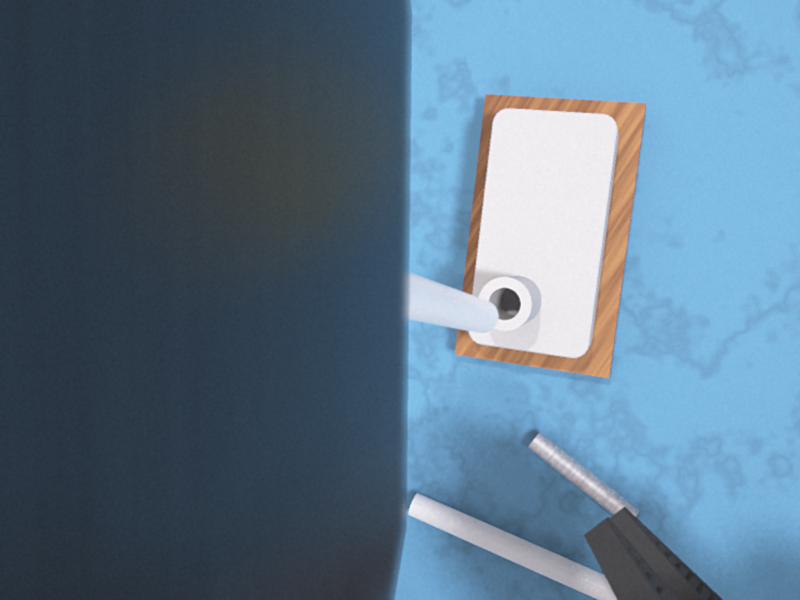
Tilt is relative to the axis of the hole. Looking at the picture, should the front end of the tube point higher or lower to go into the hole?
higher

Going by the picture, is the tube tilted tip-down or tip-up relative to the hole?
tip-down

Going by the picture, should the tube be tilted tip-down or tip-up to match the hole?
tip-up

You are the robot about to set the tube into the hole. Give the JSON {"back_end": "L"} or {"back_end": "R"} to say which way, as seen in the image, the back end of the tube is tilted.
{"back_end": "L"}

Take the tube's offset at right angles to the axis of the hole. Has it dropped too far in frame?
Yes
